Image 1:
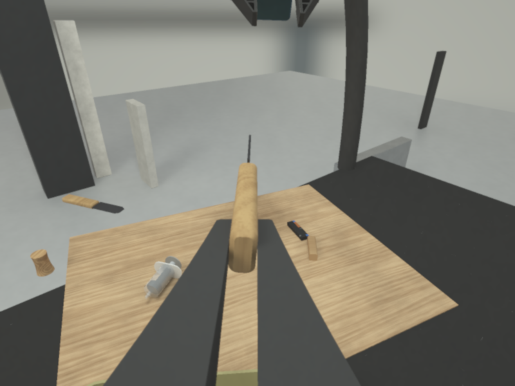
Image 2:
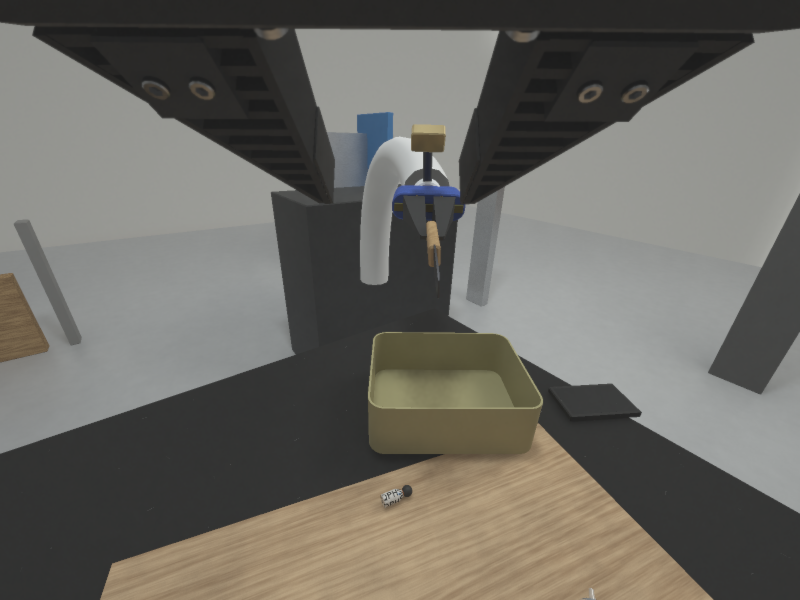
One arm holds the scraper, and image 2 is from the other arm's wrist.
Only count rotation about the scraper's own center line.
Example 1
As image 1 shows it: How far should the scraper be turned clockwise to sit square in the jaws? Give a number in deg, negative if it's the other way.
-4
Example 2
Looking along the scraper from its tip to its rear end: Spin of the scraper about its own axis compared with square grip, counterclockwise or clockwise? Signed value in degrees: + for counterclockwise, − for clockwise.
4
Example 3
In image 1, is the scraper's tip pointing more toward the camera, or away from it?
Away
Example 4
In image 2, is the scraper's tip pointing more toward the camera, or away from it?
Toward
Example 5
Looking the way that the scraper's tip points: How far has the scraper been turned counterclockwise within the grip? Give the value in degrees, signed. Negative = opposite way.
-4
